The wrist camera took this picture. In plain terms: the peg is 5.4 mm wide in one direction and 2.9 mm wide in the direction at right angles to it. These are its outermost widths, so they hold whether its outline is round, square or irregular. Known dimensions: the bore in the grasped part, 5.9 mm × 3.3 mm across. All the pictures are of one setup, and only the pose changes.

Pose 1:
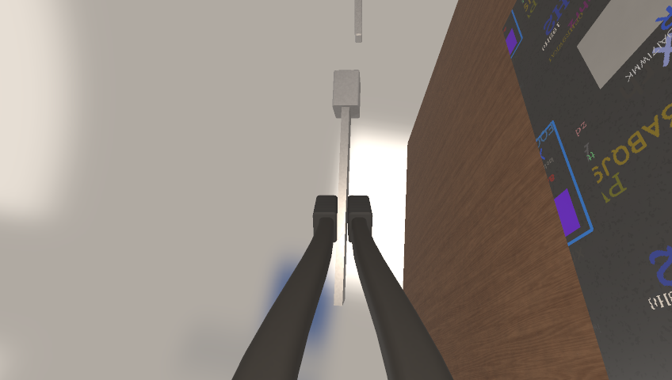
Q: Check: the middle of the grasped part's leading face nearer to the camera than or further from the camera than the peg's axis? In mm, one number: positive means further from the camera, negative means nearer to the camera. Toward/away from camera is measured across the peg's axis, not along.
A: -2.3

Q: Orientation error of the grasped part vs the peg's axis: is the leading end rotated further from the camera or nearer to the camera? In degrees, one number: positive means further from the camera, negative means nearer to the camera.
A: 0

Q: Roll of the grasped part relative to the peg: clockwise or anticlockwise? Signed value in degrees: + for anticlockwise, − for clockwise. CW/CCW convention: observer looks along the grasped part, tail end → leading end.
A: +1
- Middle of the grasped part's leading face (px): [347, 78]
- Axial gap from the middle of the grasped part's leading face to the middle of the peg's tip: 17.4 mm

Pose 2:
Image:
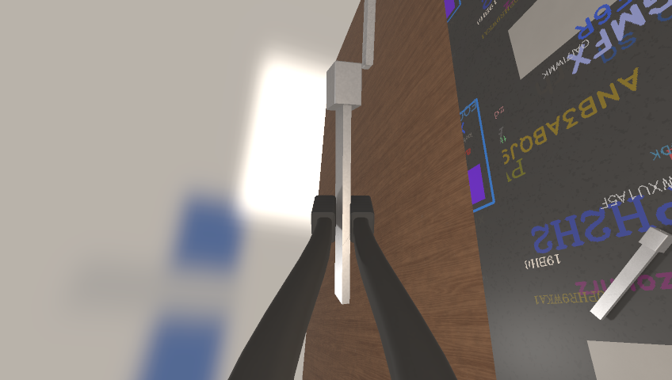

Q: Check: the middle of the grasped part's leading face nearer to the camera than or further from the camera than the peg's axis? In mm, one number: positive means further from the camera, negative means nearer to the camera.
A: -4.5

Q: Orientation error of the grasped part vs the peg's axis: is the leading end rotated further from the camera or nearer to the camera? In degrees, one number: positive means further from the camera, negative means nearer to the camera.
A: -1

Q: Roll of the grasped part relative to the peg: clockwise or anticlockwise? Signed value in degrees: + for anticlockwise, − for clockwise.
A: -5
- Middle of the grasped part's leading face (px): [343, 67]
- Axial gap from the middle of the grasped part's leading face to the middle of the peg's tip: 1.7 mm
